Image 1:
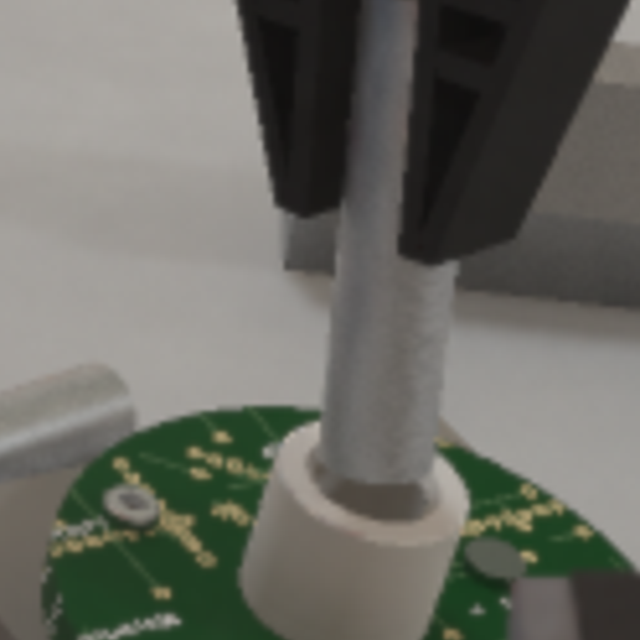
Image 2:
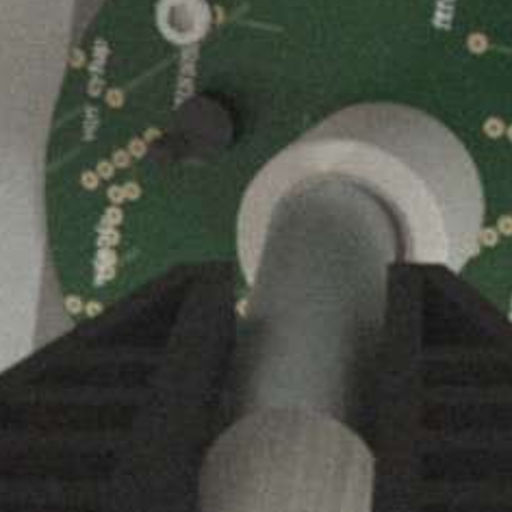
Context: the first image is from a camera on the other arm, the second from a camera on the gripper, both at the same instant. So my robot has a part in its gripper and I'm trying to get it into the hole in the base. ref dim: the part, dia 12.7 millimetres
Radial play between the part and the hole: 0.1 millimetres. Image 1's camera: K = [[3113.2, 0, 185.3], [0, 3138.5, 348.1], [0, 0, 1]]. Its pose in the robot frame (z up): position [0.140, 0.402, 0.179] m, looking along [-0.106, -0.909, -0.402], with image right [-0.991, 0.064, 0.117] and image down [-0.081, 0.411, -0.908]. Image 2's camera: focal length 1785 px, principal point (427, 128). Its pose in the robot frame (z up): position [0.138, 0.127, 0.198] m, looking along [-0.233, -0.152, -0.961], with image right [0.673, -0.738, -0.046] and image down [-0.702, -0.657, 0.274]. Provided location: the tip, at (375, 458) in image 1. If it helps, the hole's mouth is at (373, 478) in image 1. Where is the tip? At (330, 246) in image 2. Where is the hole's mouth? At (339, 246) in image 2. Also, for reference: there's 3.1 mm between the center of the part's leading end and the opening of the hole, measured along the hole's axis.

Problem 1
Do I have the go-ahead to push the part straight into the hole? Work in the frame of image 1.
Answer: Not yet. Swing the part's back end 12° right and 8° closer to the camera, pivoting on its tip. Move the part 1 mm farther from the camera. Then guide it straight in.
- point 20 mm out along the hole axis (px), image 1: (423, 329)
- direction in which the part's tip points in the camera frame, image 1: [-0.07, 0.92, 0.39]
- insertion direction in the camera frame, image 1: [-0.23, 0.81, 0.54]
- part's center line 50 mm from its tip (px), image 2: (293, 473)
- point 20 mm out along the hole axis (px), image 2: (274, 312)
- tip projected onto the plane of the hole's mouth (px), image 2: (339, 237)
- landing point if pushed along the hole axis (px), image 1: (368, 481)
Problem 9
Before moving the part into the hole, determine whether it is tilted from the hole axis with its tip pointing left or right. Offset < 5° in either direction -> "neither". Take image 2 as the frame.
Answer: left
